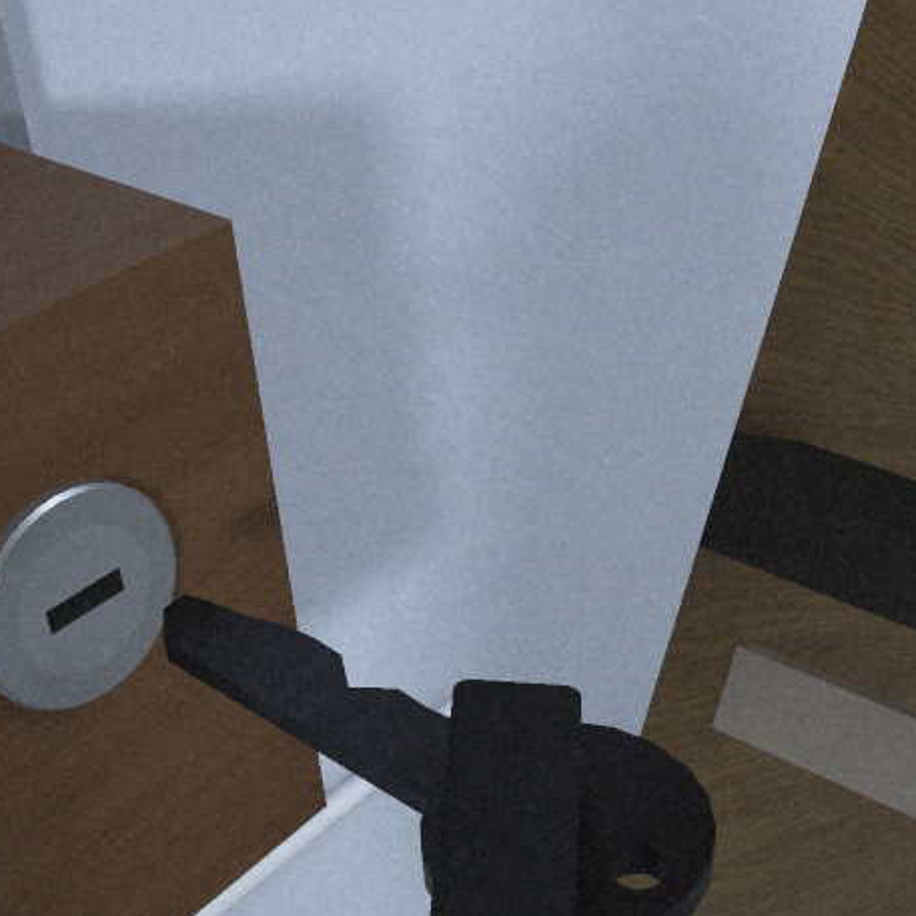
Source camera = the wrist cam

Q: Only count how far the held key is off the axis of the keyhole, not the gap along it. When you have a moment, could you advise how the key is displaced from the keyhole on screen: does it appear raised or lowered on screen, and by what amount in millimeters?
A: Raised, 3 mm

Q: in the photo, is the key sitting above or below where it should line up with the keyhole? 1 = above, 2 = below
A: 1

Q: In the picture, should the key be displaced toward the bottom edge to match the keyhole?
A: Yes

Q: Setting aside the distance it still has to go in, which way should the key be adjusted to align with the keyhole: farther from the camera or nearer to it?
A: Farther

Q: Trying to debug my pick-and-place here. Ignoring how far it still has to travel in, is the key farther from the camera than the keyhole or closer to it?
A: Closer

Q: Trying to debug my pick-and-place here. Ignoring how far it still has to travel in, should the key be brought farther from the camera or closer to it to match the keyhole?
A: Farther

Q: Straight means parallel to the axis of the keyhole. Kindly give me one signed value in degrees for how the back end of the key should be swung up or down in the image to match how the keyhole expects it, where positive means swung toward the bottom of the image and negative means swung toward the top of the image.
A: -3.2°

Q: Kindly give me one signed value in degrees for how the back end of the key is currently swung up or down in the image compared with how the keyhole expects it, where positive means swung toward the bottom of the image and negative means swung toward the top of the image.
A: +3.2°

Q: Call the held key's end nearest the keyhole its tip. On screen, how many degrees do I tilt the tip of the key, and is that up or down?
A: 3.2°, down
